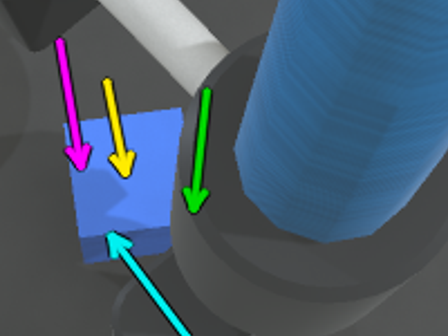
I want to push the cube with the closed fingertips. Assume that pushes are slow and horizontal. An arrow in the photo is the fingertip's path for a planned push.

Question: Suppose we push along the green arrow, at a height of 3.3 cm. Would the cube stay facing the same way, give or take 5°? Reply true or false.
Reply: false
